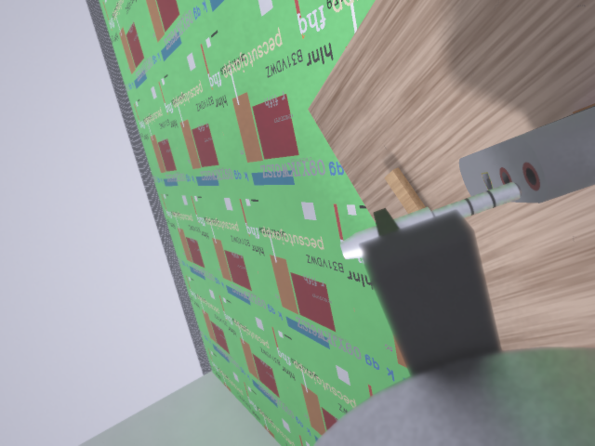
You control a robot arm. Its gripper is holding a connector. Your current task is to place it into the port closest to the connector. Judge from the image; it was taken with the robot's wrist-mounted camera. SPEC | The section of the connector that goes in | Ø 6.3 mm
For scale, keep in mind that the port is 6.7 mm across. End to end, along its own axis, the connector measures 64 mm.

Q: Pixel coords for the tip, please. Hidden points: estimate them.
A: (518, 189)
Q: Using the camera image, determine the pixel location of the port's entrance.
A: (531, 176)
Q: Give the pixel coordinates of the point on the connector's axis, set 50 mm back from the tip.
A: (379, 238)
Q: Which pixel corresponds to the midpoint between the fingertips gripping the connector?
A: (385, 228)
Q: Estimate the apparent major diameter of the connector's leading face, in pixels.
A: 13 px
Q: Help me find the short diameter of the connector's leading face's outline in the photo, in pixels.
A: 5 px
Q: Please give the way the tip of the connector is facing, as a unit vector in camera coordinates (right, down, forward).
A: [0.92, -0.35, -0.19]
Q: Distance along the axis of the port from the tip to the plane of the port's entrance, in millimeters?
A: 7.0 mm
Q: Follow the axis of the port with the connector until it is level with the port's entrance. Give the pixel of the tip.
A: (539, 182)
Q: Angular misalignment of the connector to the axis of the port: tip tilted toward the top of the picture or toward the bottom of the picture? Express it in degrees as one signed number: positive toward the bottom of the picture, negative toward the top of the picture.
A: 0
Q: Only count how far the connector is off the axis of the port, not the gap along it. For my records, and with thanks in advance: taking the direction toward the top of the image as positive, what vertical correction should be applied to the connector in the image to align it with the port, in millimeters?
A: +2.7 mm
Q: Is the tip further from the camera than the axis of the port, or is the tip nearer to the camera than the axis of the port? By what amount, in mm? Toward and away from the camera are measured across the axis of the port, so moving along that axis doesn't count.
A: nearer, 4.1 mm
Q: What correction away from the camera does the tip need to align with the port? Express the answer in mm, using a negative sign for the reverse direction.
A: 4.1
